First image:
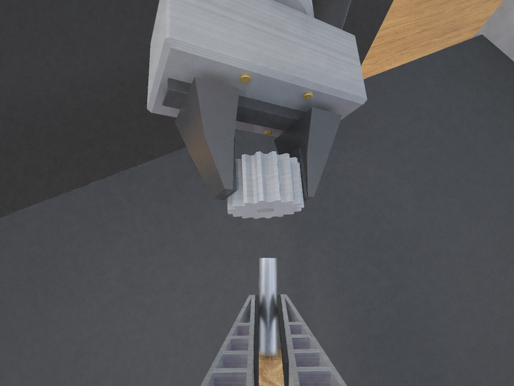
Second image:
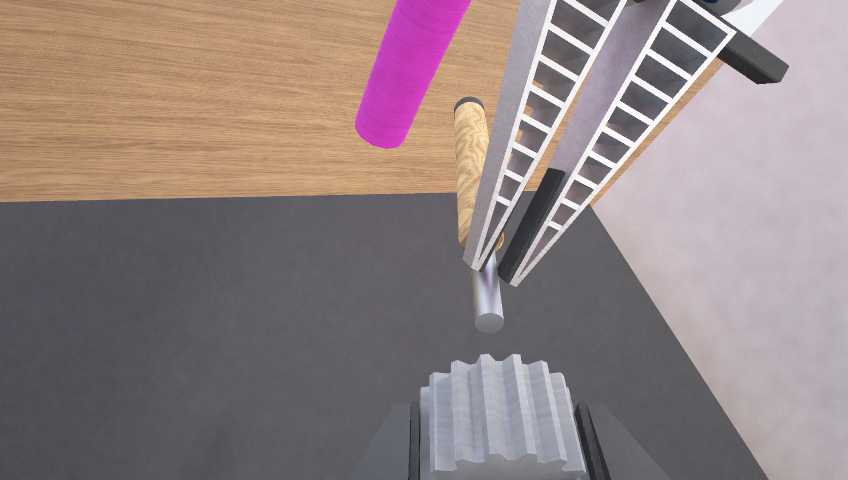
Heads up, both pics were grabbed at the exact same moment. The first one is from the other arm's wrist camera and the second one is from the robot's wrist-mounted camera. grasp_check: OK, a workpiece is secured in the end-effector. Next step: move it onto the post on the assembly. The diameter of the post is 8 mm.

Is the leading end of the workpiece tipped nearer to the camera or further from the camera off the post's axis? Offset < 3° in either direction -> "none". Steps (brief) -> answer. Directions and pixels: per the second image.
If it were straight, the workpiece would be seen about 54° from end-on
It's seen about 59° from end-on
Its rear end leans 59 - 54 = 5° further from the camera, so its leading end points nearer to the camera
Answer: nearer
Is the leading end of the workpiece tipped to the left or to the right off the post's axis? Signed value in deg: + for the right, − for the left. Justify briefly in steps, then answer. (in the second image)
Leading end at [493, 397]
10 mm back along its center line: [497, 436]
If it were straight, that would be at [496, 434]
The difference has a component of 0.7 px to the right
At about 4.4 px/mm, that's 0.7 / 4.4 = 0.2 mm
Its rear end leans asin(0.2 / 10) = 1° that way, so its leading end points to the left
Answer: -1
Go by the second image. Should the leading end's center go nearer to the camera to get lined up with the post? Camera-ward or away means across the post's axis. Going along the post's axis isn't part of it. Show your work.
The second image: leading end at [493, 397], post at [489, 323]
The first image: leading end at [265, 210], post at [267, 258]
Let g be the gap along the axis, d the offset away from the second image's camera, and s the offset to the right in the second image
s ≈ -0.9 mm
In the second image it looks 17.9 mm out along the axis: 0.72 g + 0.69 d = 17.9
In the first image it looks 22.0 mm out along the axis: 1.0 g - 0.01 d + 0.01 s = 22.0
Solving: g = 22.0 mm, d = 2.9 mm
Answer: yes
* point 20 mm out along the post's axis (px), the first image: [267, 213]
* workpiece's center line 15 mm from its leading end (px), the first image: [263, 180]
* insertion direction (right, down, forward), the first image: [0.00, 0.97, -0.23]
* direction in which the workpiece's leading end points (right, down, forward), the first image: [0.06, 0.96, -0.29]
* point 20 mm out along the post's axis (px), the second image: [495, 383]
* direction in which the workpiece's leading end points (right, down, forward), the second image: [0.00, -0.67, 0.74]
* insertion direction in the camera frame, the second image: [0.03, -0.61, 0.79]
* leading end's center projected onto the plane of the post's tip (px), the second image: [487, 330]
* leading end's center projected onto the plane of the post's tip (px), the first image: [265, 258]
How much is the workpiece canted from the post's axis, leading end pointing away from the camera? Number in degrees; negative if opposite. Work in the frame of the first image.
-3
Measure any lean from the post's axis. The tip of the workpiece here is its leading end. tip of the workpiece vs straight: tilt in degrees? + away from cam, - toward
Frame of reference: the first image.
-3°
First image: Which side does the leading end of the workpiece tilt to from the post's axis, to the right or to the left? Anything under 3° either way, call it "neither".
right
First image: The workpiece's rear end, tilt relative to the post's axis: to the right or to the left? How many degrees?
left, 4°
